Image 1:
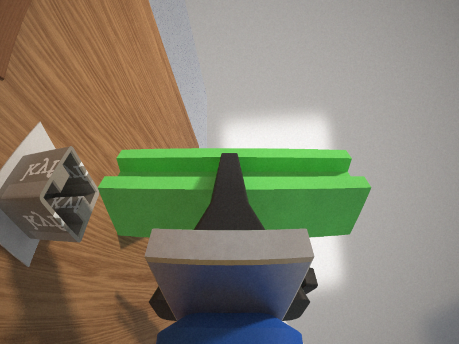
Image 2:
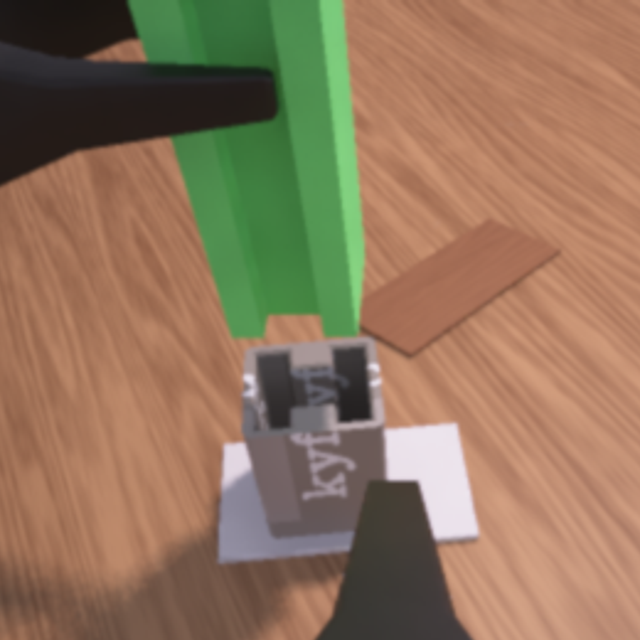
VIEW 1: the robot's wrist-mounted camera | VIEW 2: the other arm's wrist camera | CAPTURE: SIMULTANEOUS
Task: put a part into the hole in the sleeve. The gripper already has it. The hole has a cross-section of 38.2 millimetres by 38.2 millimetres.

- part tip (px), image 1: (119,192)
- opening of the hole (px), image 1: (73,194)
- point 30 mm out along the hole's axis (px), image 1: (111,192)
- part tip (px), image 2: (300,294)
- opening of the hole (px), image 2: (311,384)
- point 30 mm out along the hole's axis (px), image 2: (298,304)
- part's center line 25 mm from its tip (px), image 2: (285,214)
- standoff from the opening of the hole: 34.1 mm
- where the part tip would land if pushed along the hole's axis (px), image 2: (315,387)
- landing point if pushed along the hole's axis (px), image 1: (75,194)

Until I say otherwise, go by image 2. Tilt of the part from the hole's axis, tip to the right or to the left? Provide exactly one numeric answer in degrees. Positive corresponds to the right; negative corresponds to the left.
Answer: 1

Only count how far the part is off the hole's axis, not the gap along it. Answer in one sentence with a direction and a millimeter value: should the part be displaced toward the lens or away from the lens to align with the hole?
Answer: It should be displaced 1.5 mm away from the lens.

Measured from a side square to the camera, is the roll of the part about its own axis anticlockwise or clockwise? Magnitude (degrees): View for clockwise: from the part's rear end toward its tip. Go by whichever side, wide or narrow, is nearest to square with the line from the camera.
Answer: 13 deg clockwise

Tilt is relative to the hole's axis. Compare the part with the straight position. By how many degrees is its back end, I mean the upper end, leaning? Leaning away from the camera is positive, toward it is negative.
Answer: -6°

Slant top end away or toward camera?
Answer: away

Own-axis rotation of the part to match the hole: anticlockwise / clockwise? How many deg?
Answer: 8 deg anticlockwise

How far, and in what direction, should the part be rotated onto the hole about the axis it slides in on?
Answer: 8 degrees counterclockwise

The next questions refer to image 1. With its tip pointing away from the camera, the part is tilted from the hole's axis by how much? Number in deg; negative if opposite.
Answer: -3
